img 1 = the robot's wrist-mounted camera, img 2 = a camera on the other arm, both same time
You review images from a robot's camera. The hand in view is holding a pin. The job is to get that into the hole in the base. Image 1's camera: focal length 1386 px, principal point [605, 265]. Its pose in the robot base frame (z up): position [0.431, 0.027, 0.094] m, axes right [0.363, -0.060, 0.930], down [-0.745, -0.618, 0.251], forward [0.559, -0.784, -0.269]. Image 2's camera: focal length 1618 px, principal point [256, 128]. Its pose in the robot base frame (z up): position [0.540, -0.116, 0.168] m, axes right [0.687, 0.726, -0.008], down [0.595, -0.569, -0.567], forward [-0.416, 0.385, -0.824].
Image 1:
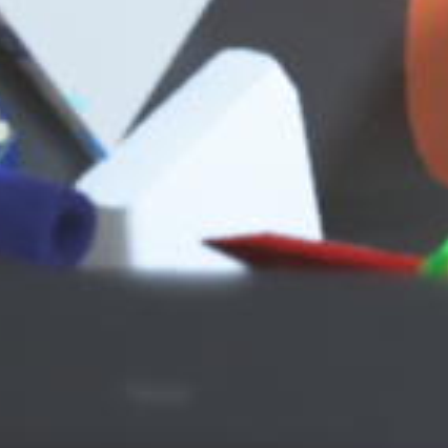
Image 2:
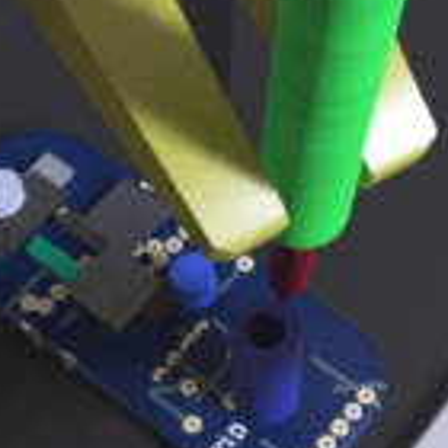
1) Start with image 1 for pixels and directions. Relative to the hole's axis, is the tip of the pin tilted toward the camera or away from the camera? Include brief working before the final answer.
If it were straight, the pin would be seen about 58° from end-on
It's seen about 64° from end-on
Its tail end leans 64 - 58 = 6° away from the camera, so its tip points toward the camera
Answer: toward

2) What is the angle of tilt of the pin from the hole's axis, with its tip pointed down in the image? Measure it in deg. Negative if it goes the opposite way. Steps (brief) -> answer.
Tip at [200, 241]
10 mm back along its center line: [309, 261]
If it were straight, that would be at [301, 270]
The difference has a component of 11.2 px up in the image
At about 11.85 px/mm, that's 11.2 / 11.85 = 0.9 mm
Its tail end leans asin(0.9 / 10) = 5° that way, so its tip points down in the image
Answer: 5

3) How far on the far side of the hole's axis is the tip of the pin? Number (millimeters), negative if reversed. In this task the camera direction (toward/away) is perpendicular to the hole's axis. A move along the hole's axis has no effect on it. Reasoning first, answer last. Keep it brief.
Image 1: tip at [200, 241], hole at [68, 231]
Image 2: tip at [282, 299], hole at [265, 330]
Let g be the gap along the axis, d the offset away from image 1's camera, and s the offset downward in image 1
s ≈ -2.4 mm
In image 1 it looks 10.3 mm out along the axis: 0.81 g + 0.59 d + 0.01 s = 10.3
In image 2 it looks 2.9 mm out along the axis: 0.46 g - 0.85 d + 0.24 s = 2.9
Solving: g = 11.3 mm, d = 2.0 mm
Answer: 2.0

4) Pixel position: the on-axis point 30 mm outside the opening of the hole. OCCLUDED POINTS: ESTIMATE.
[374, 322]

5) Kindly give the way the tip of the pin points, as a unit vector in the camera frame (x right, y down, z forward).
[-0.97, -0.17, 0.16]

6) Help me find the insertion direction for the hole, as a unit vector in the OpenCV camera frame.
[-0.93, -0.25, 0.27]

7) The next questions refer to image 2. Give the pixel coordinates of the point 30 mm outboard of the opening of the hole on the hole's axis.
[263, 172]

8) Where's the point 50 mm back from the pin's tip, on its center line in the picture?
[333, 36]

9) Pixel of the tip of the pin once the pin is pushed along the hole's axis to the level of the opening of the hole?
[282, 352]

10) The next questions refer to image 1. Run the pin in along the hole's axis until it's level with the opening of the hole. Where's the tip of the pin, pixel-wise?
[91, 209]

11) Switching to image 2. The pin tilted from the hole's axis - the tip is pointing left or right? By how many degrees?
left, 4°

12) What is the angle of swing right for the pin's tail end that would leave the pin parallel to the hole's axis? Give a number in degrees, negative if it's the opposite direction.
-4
